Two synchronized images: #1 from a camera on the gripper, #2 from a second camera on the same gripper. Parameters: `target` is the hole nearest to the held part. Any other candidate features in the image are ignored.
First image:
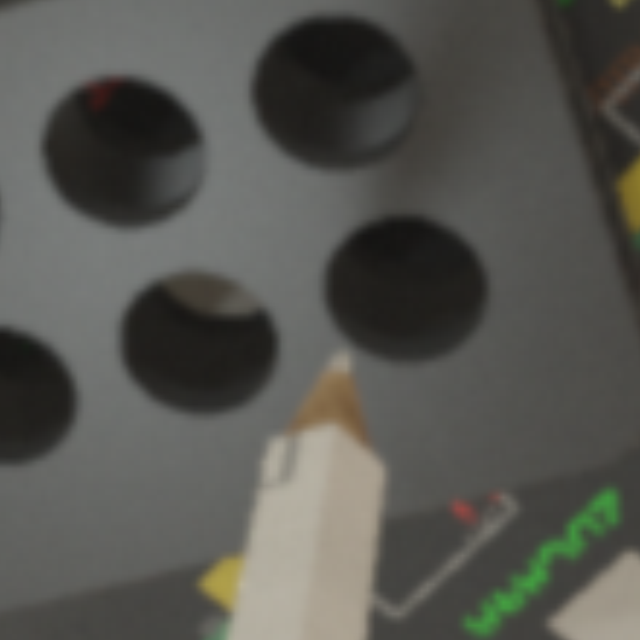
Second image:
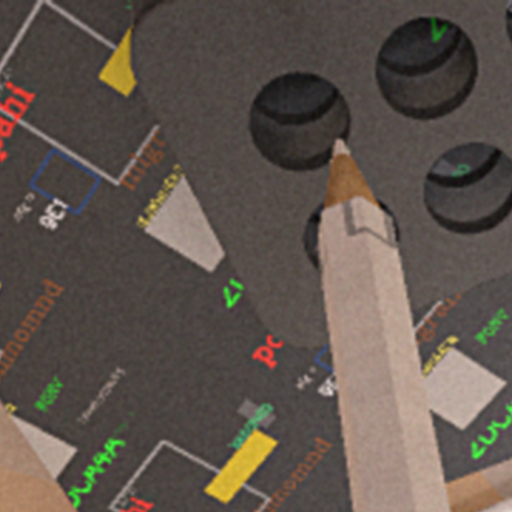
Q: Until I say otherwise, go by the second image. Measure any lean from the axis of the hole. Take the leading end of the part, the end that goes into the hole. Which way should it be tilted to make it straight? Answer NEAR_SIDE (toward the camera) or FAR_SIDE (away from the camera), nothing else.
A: FAR_SIDE

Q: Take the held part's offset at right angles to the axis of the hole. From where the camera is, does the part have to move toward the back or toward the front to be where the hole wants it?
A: back

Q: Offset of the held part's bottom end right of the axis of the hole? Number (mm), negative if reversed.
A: 4.7

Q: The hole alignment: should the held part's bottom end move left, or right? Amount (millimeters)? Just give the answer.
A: Left, 4.7 mm
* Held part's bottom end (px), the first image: [341, 357]
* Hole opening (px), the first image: [405, 290]
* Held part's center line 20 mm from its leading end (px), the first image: [323, 470]
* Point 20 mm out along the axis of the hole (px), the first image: [393, 407]
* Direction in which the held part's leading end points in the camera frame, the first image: [0.11, -0.32, 0.94]
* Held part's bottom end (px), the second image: [339, 142]
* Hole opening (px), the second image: [300, 122]
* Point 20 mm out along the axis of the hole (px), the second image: [309, 190]
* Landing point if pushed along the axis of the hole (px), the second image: [333, 110]
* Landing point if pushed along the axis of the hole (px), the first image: [350, 302]

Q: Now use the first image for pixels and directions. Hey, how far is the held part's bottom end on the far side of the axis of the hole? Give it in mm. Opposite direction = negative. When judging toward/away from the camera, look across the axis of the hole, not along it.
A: 1.8
